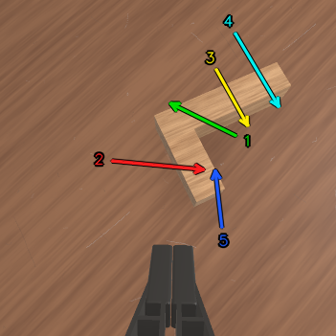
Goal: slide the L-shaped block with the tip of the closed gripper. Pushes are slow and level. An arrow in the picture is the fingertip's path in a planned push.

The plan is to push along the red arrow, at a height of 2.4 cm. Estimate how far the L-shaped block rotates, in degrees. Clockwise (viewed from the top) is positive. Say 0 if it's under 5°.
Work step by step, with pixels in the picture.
The push goes from [112, 160] to [203, 169].
In the picture, it goes mostly right.
The center of mass is at [212, 127]. Projected to the push's height, it's at [213, 122].
The push's line passes below the center of mass.
Pushing right, below the center of mass, turns it counterclockwise.
Answer: -21
